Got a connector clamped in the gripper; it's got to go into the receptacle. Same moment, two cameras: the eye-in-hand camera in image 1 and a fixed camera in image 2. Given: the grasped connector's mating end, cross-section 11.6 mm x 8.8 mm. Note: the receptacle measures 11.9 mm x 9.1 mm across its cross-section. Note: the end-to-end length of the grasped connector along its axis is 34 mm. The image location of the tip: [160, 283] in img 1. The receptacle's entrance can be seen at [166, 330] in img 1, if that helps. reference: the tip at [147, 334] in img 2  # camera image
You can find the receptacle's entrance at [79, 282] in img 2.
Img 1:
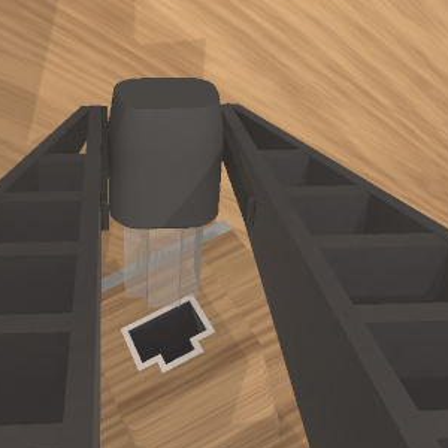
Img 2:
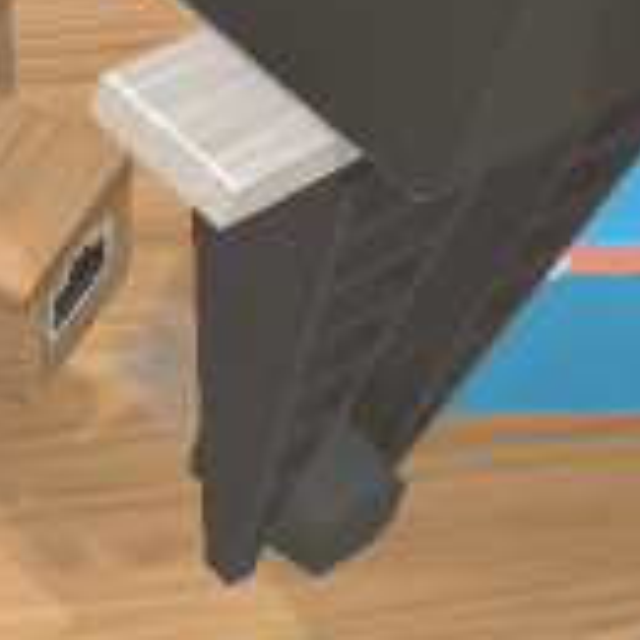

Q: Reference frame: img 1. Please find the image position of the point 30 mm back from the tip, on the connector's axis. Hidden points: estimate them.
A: [165, 118]

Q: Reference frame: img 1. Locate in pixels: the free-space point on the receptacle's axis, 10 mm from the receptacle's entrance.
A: [153, 292]

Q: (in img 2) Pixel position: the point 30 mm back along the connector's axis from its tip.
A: [332, 505]

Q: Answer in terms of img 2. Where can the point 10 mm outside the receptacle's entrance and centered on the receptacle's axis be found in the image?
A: [153, 319]

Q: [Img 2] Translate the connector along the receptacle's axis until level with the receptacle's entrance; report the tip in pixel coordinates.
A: [71, 297]

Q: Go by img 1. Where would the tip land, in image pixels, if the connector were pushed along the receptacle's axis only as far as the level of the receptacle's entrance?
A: [173, 321]

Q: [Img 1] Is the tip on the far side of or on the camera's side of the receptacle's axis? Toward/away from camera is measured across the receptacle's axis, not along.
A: far side

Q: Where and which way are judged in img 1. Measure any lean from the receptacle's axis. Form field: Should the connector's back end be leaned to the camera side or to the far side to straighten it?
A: The back end should be leaned 5° to the camera side.

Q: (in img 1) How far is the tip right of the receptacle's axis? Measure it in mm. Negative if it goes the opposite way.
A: 1.6

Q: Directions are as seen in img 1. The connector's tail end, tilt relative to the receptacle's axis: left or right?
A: right

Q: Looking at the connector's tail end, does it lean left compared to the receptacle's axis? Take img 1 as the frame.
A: no

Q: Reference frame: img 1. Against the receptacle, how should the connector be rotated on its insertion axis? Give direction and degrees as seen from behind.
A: Anticlockwise 18°

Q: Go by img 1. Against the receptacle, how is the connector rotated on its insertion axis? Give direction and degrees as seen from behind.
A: Clockwise 18°
